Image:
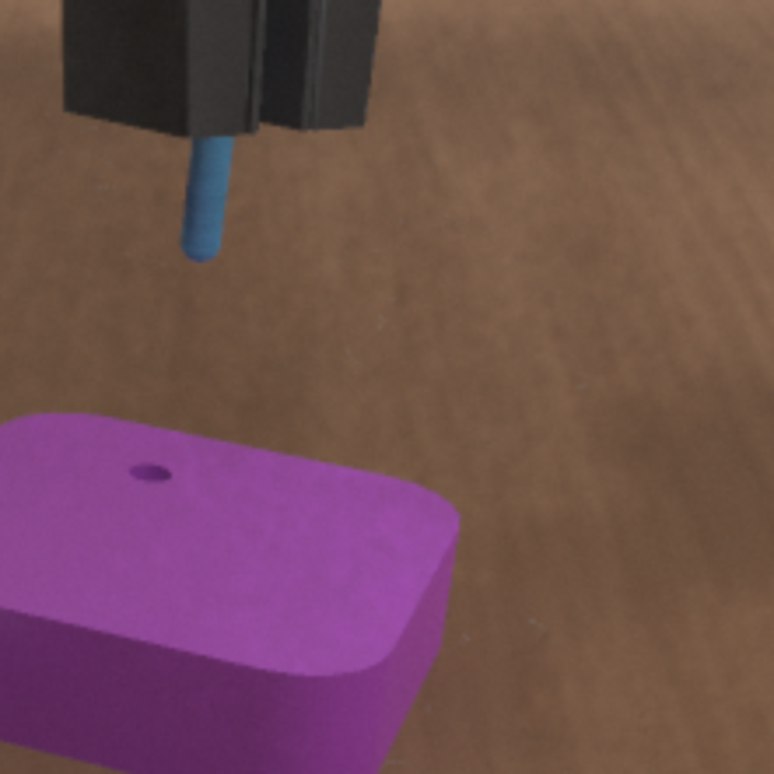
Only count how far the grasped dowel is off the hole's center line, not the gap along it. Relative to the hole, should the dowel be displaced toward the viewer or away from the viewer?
Toward the viewer

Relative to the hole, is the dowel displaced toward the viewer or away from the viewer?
Away from the viewer

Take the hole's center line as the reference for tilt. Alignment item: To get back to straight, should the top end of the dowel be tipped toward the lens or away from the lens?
The top end should be tipped 10° away from the lens.

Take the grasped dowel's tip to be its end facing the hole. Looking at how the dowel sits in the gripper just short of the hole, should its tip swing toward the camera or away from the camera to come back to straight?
Its tip should swing 10° toward the camera.

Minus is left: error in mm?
2.7 mm
